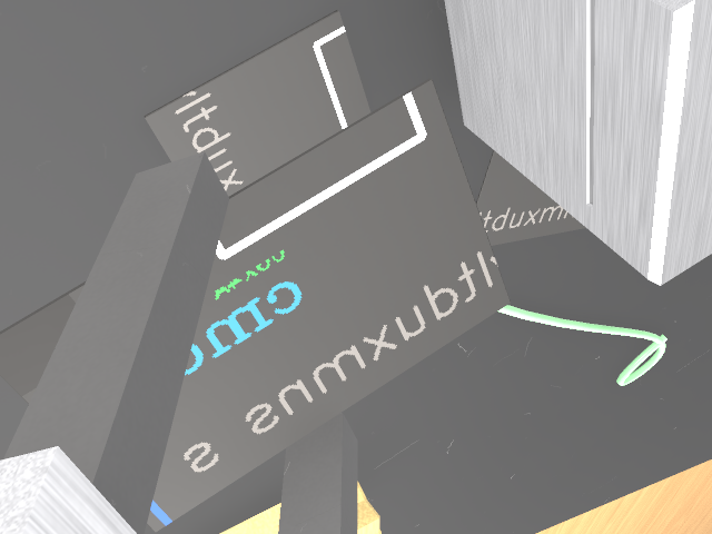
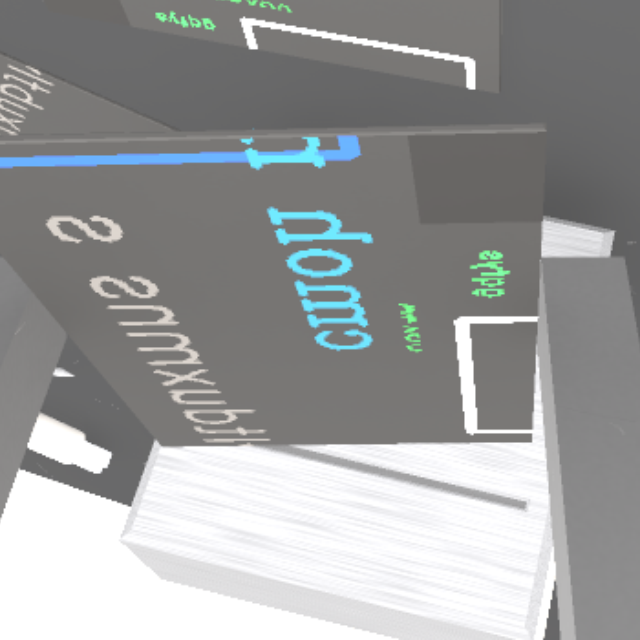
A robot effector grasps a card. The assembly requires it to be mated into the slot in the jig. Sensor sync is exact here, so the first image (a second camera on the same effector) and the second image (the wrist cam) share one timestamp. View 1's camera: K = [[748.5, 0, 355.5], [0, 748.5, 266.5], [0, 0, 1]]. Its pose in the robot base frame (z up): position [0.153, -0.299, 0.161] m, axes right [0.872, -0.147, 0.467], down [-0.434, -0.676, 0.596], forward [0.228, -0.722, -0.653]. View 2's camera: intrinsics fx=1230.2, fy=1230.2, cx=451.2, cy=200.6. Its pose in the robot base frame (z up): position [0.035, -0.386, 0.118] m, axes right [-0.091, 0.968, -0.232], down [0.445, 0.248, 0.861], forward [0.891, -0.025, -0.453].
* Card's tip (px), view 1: x=475, y=201
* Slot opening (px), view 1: x=590, y=112
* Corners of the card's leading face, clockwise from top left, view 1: x=432, y=84, x=435, y=85, x=509, y=297, x=507, y=295
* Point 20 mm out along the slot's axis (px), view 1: x=508, y=158
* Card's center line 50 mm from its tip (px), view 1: x=250, y=341
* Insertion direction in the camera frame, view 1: [0.85, -0.49, 0.16]
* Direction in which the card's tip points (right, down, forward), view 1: [0.84, -0.52, 0.13]
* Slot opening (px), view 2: x=369, y=467
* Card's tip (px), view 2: x=346, y=441
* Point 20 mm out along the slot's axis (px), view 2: x=362, y=432
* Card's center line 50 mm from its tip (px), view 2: x=292, y=304
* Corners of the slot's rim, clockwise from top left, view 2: x=224, y=429, x=520, y=499, x=519, y=507, x=222, y=436
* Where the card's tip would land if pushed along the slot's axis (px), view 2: x=360, y=497
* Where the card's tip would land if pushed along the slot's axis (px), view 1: x=607, y=124
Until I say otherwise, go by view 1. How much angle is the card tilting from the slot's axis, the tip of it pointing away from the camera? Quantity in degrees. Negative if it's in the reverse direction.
-2
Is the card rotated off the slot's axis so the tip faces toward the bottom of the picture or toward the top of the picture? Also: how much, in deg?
Up, 2°
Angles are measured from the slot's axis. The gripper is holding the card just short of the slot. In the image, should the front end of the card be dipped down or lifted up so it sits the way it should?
down
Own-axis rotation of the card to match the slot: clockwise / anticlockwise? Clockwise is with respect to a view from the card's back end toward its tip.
Clockwise
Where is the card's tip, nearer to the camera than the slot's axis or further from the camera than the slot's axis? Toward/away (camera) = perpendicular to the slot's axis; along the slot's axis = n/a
Nearer
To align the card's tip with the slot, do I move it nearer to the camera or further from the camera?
Further
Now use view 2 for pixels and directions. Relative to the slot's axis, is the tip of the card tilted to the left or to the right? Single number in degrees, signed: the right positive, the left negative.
2
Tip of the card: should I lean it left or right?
Left.
